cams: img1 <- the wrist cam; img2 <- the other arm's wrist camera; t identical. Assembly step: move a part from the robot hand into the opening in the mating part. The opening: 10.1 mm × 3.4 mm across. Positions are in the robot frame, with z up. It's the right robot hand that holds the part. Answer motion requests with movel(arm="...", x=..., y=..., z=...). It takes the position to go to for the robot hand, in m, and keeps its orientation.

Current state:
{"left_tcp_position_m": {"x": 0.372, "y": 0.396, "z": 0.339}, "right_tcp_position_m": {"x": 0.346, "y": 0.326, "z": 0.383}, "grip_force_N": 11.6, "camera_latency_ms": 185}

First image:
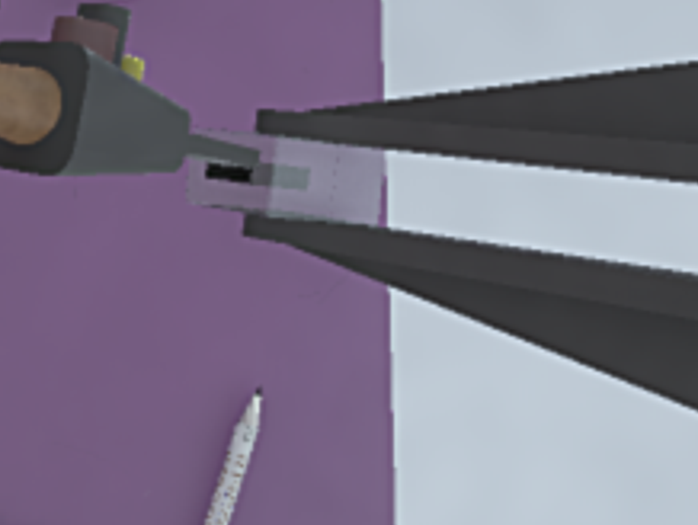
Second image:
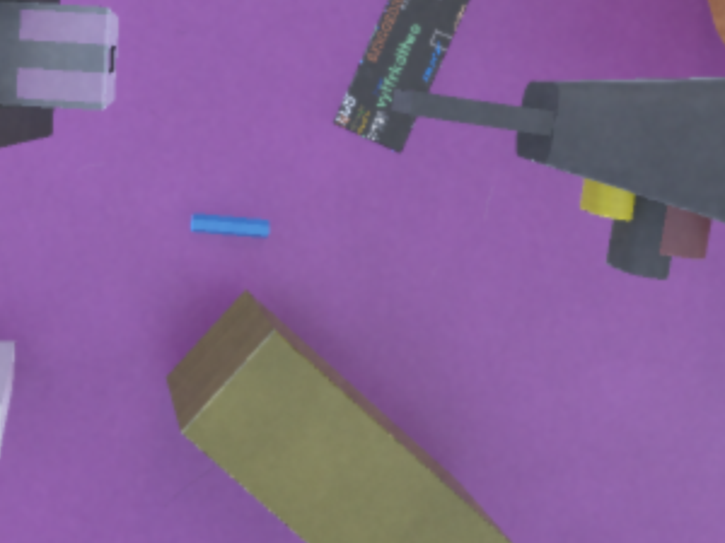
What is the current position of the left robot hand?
{"x": 0.372, "y": 0.396, "z": 0.339}
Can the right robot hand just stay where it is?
movel(arm="right", x=0.346, y=0.326, z=0.383)
